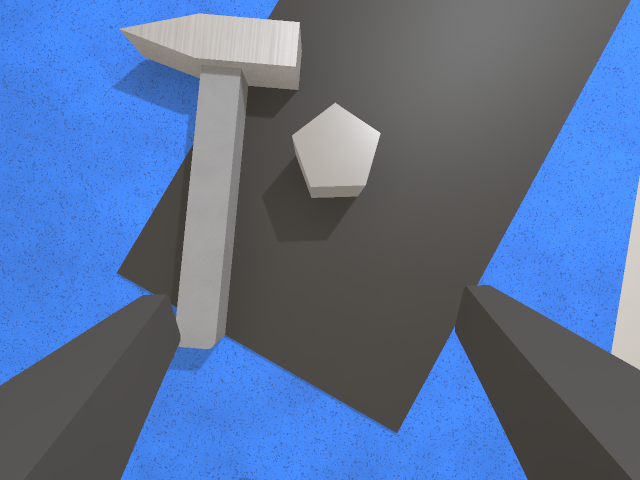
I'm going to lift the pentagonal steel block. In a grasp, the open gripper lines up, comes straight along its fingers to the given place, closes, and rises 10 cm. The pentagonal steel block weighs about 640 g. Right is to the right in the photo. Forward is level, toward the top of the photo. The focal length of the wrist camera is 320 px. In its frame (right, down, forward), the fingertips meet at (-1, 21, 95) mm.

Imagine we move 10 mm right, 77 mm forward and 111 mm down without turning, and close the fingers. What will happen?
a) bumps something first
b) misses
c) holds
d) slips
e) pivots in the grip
c

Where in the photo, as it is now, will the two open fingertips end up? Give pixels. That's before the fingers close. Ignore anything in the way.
(268, 163) and (396, 160)

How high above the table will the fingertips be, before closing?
32 mm

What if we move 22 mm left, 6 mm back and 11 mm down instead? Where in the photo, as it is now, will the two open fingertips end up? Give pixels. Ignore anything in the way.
(122, 329) and (378, 322)

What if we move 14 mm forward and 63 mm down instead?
(231, 263) and (401, 258)

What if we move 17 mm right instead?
(232, 316) and (515, 307)

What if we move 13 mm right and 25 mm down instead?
(239, 303) and (463, 296)

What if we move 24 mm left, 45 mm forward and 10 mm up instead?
(70, 154) and (383, 147)

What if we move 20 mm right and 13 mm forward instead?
(245, 272) and (526, 264)

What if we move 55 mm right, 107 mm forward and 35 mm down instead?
(349, 40) and (548, 36)
